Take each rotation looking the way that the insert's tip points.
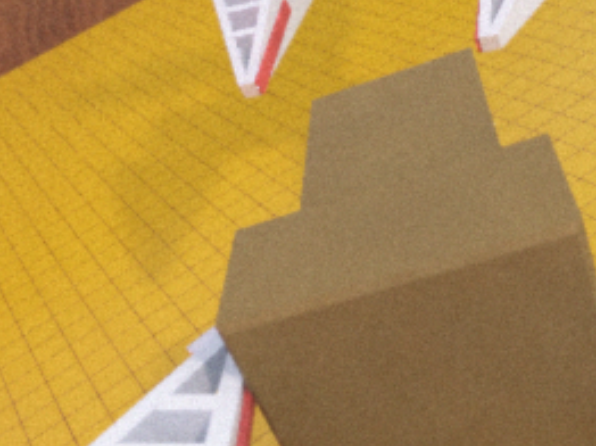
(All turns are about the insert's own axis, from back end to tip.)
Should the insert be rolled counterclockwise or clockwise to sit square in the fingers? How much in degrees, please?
Clockwise, 20°
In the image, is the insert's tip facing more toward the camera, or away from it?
Away
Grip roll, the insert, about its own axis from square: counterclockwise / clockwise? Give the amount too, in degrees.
Counterclockwise, 20°
